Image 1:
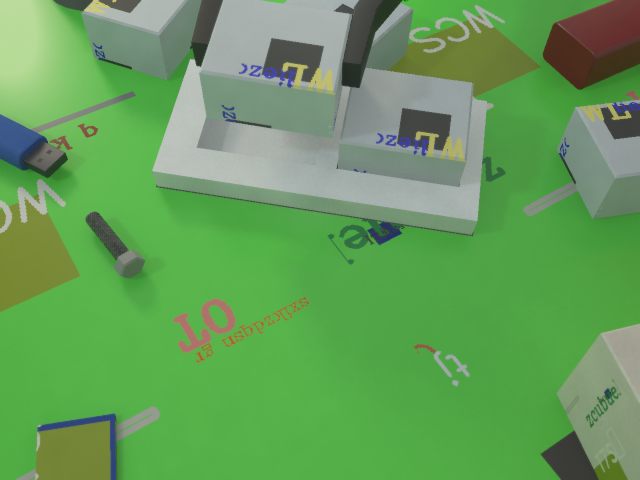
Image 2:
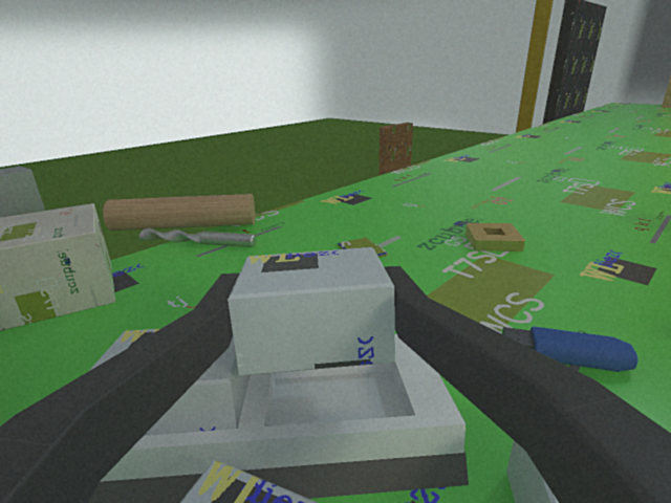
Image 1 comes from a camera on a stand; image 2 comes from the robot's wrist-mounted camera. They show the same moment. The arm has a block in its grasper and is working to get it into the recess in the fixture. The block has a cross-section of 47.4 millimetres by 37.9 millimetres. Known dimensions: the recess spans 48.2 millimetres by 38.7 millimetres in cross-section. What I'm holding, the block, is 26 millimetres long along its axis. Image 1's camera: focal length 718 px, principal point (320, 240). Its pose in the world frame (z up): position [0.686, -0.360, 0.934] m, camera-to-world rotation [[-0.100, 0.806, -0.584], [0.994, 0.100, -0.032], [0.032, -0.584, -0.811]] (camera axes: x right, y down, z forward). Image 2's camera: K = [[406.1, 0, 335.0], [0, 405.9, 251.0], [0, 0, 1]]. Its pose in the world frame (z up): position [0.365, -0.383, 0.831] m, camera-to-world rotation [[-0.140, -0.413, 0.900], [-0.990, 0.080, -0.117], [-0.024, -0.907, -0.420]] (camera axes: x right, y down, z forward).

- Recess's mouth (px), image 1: (266, 117)
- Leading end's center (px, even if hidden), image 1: (279, 90)
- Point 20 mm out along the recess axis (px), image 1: (263, 85)
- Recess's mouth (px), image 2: (336, 384)
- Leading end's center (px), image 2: (316, 339)
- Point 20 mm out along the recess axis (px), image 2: (334, 334)
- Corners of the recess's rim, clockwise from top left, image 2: (273, 359), (391, 351), (415, 415), (263, 426)
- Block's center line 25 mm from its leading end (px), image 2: (311, 272)
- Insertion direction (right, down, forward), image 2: [0.03, 0.96, 0.29]
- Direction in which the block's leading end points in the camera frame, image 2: [0.06, 0.95, 0.30]
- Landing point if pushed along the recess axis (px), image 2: (319, 385)
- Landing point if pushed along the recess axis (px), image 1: (281, 120)
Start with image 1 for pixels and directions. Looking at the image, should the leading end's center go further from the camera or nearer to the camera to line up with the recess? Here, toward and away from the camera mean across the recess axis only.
Further
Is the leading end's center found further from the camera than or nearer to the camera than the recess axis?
Nearer
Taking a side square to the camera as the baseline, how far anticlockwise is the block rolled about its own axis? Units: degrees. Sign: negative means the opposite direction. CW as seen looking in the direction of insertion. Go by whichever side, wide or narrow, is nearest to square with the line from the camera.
-13
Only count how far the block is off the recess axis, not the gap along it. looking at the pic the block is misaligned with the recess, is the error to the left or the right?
to the right
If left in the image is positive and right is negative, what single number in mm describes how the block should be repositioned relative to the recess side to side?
+6 mm
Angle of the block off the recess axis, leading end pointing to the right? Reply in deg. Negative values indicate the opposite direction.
-1
